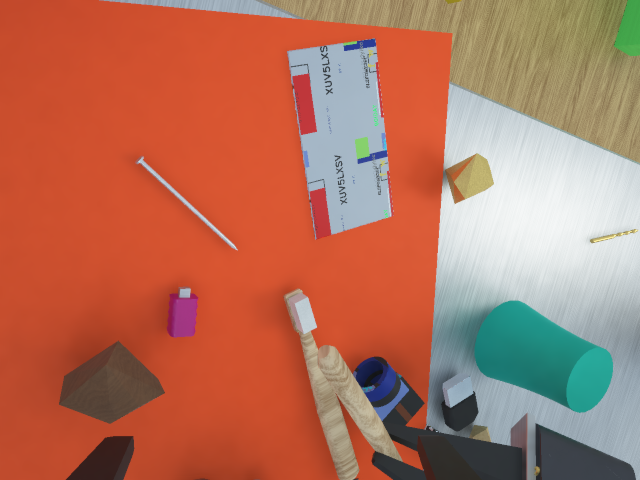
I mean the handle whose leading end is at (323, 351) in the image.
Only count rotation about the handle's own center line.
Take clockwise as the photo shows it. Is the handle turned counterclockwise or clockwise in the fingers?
counterclockwise
